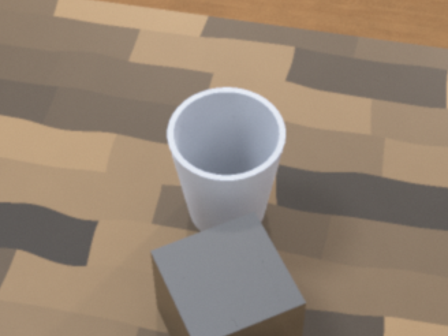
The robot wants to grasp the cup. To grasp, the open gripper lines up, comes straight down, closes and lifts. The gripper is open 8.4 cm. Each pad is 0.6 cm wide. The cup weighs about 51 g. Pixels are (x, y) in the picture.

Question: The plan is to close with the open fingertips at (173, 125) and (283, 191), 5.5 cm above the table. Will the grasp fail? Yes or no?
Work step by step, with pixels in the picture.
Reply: Way in: clear.
The fingers overlap it by 2.5 cm from their tips.
Width at the pads: 6.9 cm
Once gripped, the pads press on it head-on.
Weight: about 51 g
Center of mass: (226, 173), 0.1 cm horizontally from the middle of where it's gripped
The pads can hold that.
Answer: No
